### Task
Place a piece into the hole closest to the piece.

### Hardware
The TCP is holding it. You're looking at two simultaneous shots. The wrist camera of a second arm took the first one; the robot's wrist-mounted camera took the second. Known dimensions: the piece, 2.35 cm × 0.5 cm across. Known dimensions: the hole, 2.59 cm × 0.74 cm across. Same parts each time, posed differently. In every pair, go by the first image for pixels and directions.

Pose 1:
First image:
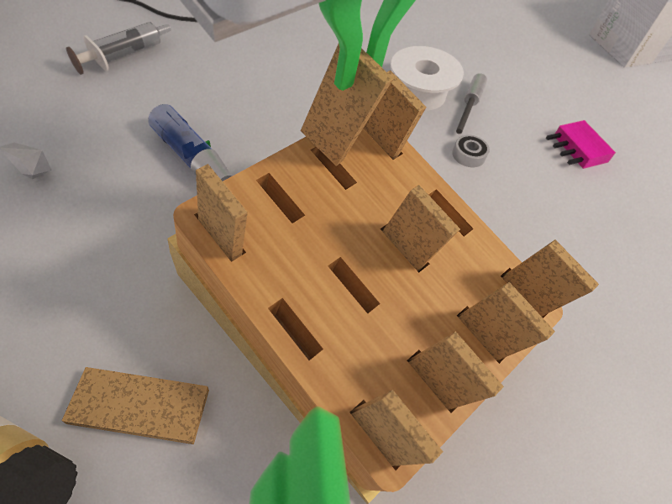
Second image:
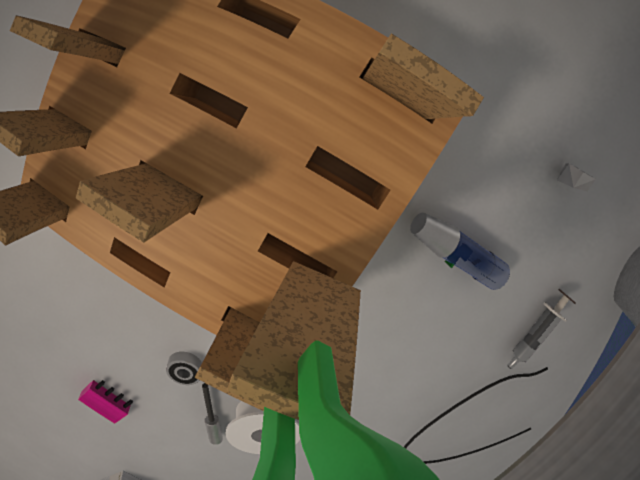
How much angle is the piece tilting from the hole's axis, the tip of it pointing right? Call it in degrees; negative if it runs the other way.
-6
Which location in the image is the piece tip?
[321, 146]

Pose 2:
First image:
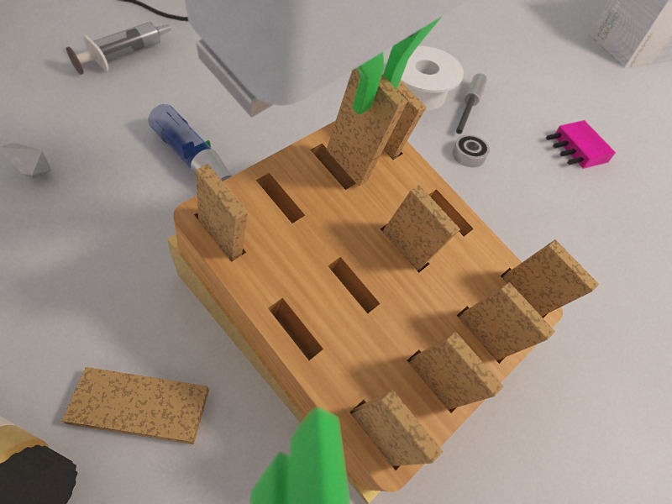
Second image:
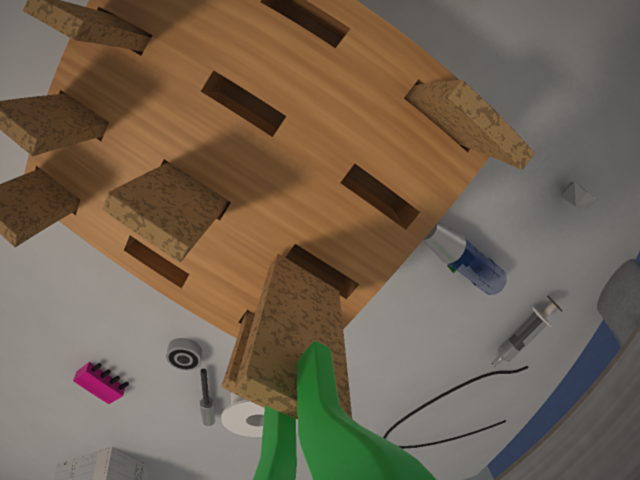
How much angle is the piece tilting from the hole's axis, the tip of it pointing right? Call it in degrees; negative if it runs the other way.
1
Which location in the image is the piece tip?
[346, 165]
